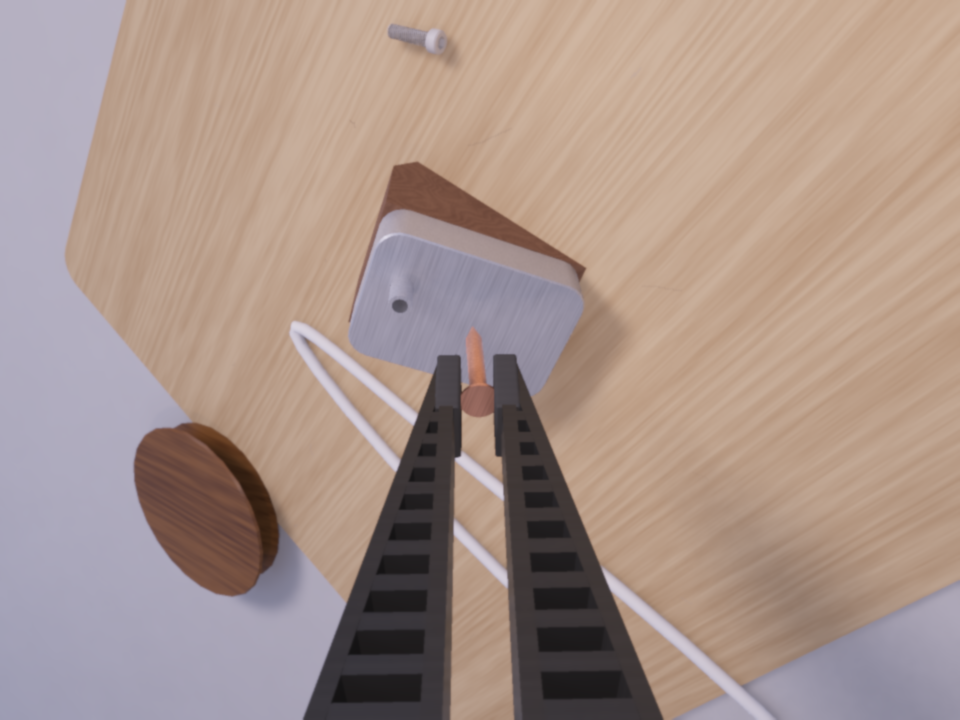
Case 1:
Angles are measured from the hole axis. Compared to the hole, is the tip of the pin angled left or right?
Left.

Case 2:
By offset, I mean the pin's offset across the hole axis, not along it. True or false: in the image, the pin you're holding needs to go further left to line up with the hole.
True

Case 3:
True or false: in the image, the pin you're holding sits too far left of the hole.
False
